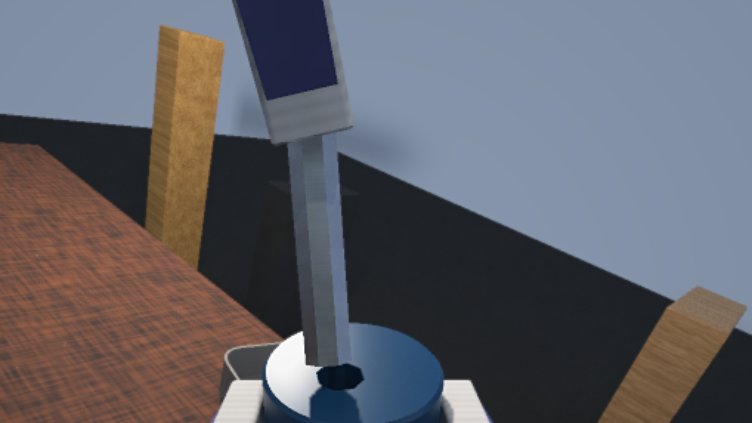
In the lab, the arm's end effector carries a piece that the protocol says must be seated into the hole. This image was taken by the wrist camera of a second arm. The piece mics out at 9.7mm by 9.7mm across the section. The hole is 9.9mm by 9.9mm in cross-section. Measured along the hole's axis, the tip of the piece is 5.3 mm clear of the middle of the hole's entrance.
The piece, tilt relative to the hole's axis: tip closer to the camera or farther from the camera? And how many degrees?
closer, 21°
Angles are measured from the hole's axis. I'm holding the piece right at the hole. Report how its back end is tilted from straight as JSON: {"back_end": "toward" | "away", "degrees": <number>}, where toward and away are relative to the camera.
{"back_end": "away", "degrees": 21}
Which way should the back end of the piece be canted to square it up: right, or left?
It should be canted right.
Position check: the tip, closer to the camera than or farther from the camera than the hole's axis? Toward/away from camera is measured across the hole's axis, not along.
closer
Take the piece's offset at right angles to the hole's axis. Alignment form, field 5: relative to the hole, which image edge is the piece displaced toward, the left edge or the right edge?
Left edge
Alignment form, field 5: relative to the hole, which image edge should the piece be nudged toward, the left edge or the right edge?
Right edge
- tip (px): (328, 360)
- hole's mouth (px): (340, 375)
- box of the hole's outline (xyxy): [317, 362, 363, 389]
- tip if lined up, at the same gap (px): (340, 355)
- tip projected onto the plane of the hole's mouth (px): (328, 381)
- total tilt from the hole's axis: 22°
